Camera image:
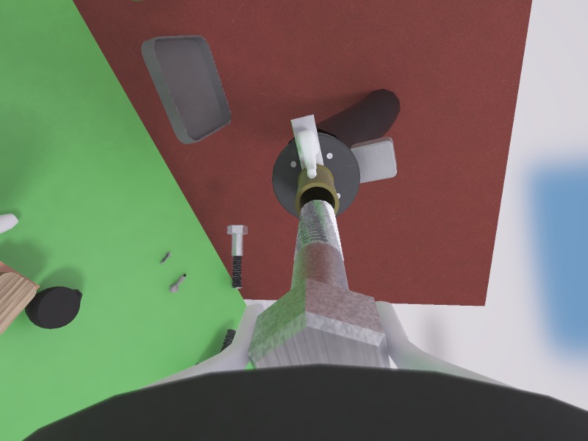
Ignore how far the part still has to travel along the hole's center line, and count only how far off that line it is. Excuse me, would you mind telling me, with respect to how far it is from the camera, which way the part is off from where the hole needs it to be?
Too far from the camera

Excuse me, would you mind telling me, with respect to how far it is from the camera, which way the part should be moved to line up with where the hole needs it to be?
Nearer the camera

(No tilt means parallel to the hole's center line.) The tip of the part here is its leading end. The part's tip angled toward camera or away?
toward
